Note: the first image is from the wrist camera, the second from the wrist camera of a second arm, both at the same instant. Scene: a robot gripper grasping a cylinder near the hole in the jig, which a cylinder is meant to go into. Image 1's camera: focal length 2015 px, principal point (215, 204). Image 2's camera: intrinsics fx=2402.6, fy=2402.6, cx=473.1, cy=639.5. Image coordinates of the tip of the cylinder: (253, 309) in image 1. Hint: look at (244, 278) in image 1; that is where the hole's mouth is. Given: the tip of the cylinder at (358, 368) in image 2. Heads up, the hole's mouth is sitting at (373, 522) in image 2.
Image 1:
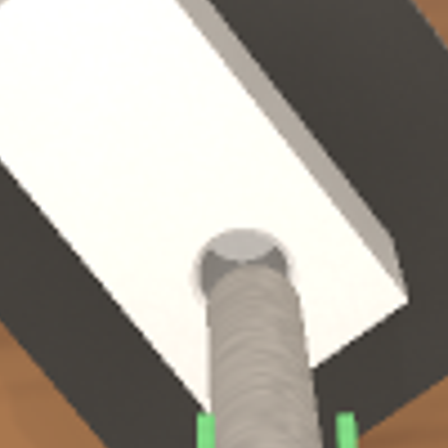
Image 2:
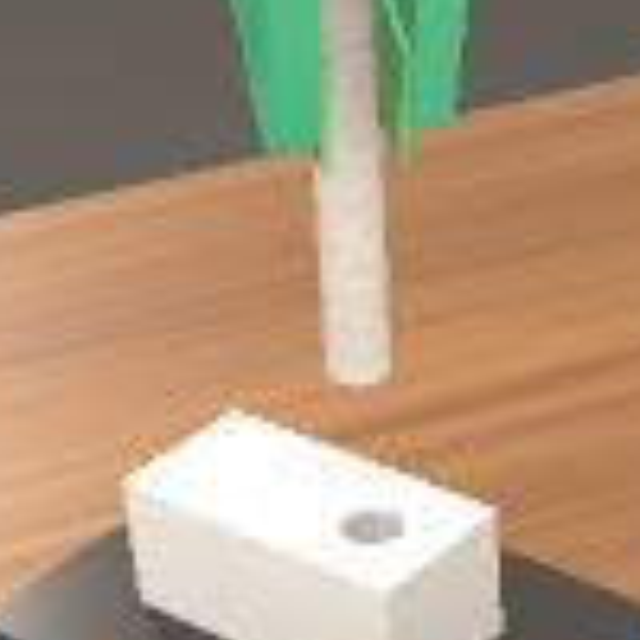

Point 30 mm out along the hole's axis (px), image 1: (249, 409)
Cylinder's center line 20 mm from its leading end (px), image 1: (263, 419)
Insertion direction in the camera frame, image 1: [0.00, -0.29, 0.96]
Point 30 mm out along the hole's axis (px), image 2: (354, 300)
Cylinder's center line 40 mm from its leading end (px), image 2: (340, 48)
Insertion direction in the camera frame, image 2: [0.05, 0.81, 0.58]
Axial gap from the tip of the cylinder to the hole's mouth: 19 mm
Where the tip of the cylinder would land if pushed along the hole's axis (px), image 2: (370, 505)
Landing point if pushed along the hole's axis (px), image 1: (249, 236)
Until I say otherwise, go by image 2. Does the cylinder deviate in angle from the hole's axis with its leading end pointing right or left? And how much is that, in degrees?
Left, 1°
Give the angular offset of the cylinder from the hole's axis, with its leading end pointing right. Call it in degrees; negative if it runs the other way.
-1
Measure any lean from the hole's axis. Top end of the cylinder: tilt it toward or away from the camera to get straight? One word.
away
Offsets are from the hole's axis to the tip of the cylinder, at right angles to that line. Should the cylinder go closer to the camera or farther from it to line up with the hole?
Closer
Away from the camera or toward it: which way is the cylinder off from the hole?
away
